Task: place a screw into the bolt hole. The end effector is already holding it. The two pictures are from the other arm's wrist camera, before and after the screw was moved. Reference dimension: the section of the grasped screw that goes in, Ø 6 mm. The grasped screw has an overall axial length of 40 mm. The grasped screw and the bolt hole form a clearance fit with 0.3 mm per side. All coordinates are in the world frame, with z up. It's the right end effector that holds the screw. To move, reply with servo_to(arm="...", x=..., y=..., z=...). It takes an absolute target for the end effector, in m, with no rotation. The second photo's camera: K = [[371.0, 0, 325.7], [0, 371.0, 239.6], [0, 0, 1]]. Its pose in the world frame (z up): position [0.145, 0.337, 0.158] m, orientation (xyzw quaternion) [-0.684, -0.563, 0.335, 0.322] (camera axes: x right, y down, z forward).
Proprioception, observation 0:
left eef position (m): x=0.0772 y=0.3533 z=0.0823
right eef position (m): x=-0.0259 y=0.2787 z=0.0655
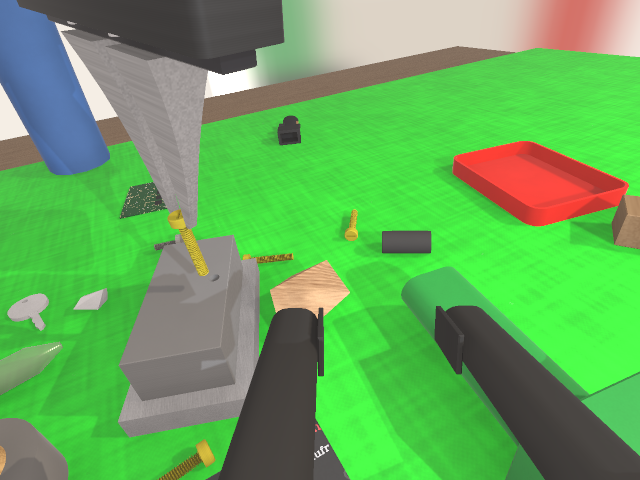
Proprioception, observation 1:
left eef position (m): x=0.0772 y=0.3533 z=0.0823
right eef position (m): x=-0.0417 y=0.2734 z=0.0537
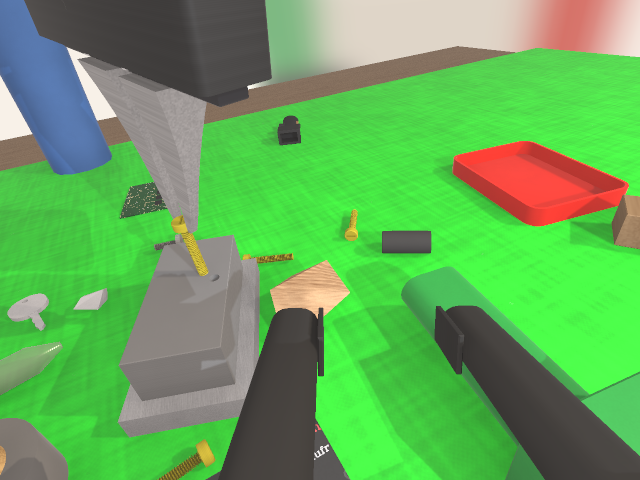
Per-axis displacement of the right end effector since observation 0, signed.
x=-0.0158 y=-0.0053 z=-0.0118
